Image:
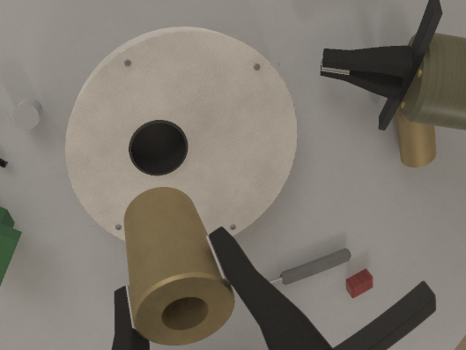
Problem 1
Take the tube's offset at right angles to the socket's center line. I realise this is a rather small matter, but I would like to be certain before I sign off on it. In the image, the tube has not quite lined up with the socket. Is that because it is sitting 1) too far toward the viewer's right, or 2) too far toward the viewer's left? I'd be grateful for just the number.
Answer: 2
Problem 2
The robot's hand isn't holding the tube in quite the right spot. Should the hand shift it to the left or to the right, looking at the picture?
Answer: It should shift it to the right.
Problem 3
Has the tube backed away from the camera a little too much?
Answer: Yes
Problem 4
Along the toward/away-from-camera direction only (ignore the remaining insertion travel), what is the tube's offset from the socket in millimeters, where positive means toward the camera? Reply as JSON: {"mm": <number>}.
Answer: {"mm": -2.5}
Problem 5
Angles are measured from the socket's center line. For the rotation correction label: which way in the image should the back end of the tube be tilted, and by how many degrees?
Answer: Left, 2.9°
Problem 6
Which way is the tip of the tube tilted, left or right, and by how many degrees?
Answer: Left, 2.9 degrees
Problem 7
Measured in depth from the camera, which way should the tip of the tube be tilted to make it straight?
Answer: Toward the camera
